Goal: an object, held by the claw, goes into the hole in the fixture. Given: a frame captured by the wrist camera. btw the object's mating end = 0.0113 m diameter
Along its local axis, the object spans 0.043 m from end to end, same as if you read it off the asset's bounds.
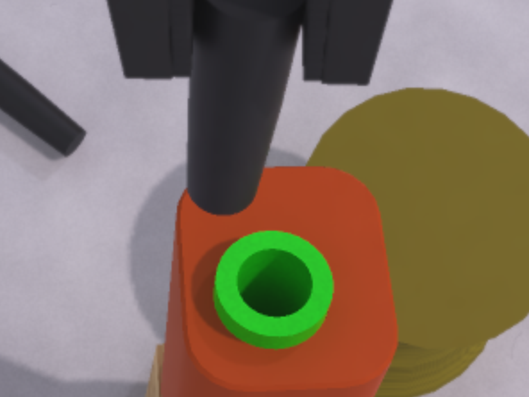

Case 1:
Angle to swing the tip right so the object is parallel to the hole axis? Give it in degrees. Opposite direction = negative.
0
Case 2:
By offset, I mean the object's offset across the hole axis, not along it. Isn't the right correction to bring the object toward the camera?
No
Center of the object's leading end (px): x=222, y=184
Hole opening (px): x=274, y=282
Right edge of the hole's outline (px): x=312, y=289
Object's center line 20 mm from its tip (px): x=234, y=101
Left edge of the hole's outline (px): x=237, y=275
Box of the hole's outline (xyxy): [236, 249, 312, 316]
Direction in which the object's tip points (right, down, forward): [-0.11, 0.46, 0.88]
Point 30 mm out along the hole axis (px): x=299, y=182
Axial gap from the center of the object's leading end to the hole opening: 30.8 mm
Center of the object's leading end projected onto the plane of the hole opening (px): x=206, y=287
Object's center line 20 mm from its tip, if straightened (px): x=234, y=97
